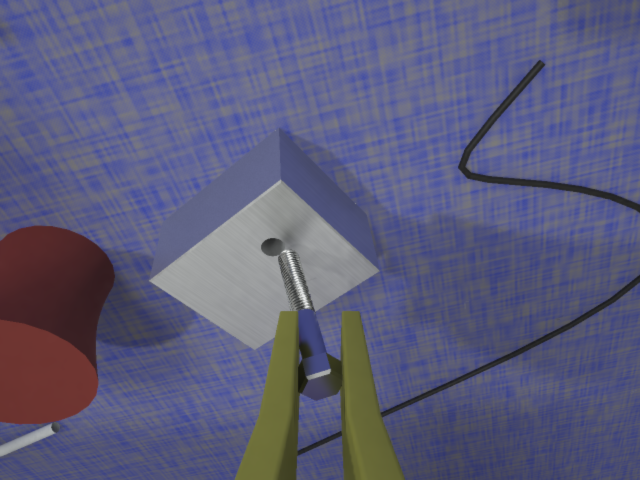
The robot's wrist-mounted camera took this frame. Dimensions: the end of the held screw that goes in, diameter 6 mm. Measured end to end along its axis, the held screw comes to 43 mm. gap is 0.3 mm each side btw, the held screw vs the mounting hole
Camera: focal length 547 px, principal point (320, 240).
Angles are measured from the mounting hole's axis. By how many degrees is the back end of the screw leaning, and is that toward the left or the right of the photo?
8.1°, toward the right.
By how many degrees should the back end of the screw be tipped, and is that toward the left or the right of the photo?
8.1°, toward the left.
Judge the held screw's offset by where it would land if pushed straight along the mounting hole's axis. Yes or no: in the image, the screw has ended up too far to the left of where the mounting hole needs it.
No
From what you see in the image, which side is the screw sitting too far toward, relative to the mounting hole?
The right
